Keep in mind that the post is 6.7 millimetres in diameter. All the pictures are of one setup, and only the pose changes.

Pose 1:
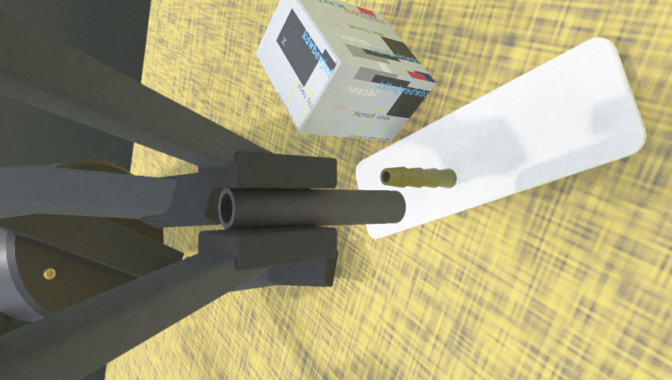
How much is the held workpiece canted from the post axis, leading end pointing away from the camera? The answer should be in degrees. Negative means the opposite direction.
-4
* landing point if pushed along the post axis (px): [396, 206]

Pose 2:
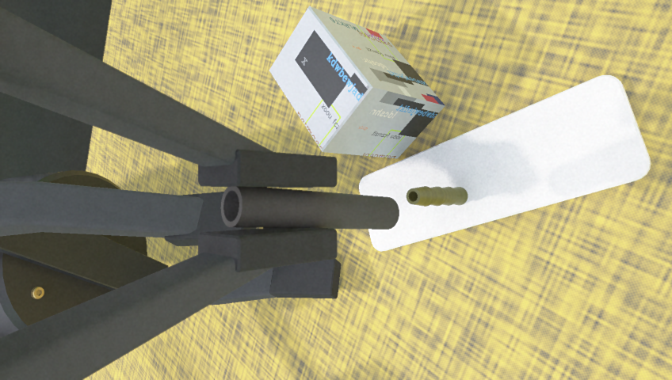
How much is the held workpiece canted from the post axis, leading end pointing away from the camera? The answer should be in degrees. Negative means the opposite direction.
-6
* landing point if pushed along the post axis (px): [412, 212]

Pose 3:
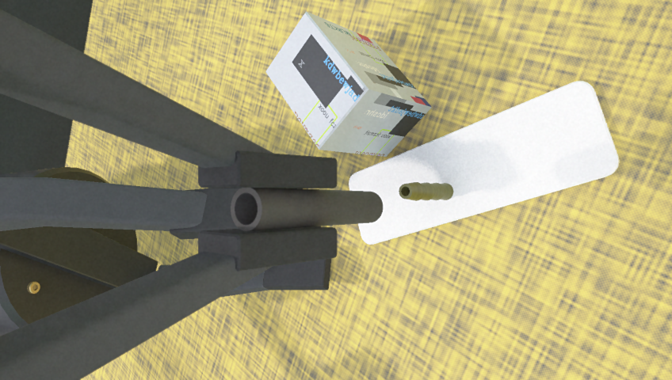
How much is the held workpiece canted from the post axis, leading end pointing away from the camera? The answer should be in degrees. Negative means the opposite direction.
4
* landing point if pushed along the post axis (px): [406, 205]

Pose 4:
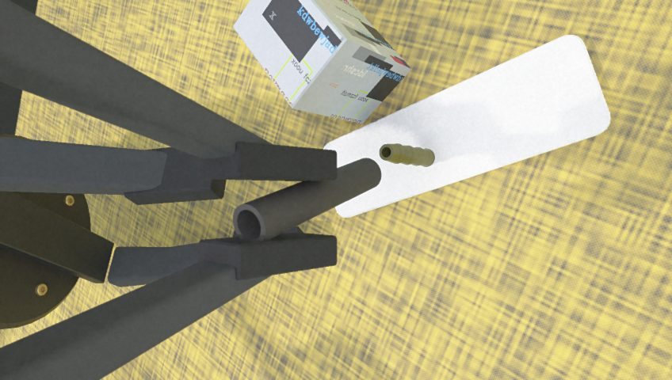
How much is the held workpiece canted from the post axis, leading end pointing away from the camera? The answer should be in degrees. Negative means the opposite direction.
2
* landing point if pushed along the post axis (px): [380, 173]

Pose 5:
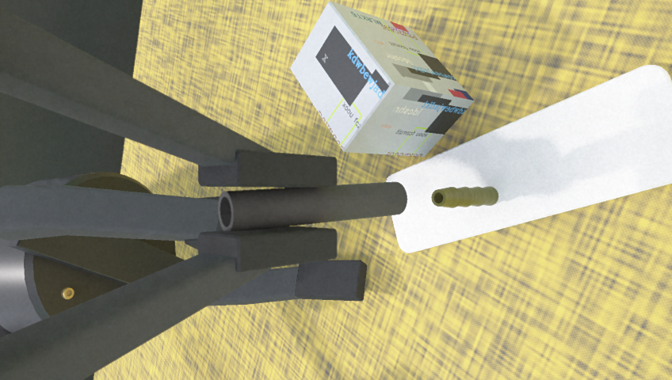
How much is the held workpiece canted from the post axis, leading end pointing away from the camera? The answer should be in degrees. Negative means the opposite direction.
-10
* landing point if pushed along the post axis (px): [424, 197]

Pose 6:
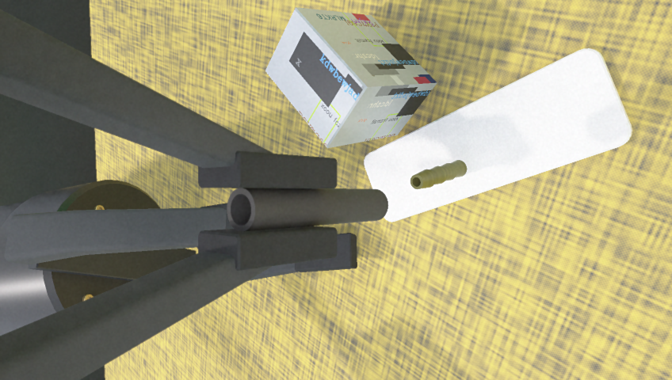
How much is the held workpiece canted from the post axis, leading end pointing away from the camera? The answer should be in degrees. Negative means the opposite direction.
7
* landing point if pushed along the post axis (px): [422, 188]

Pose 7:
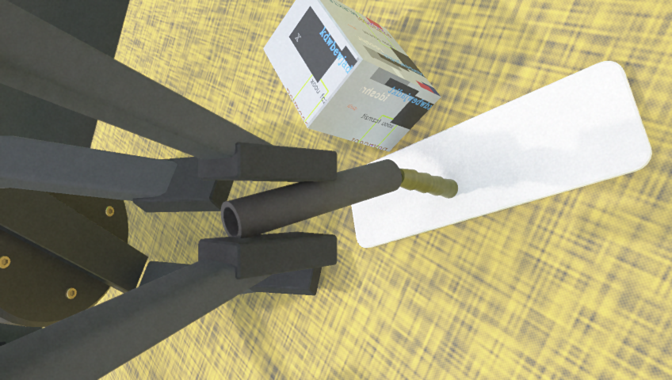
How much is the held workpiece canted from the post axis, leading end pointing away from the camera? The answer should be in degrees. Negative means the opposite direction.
-4
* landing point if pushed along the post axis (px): [397, 176]

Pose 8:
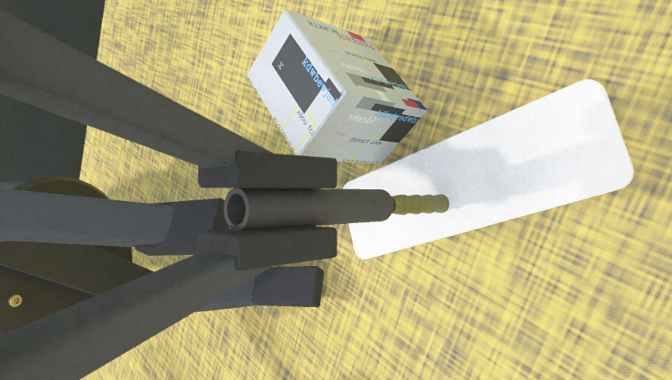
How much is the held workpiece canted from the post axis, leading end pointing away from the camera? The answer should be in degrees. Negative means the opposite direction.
0
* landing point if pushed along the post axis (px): [389, 205]
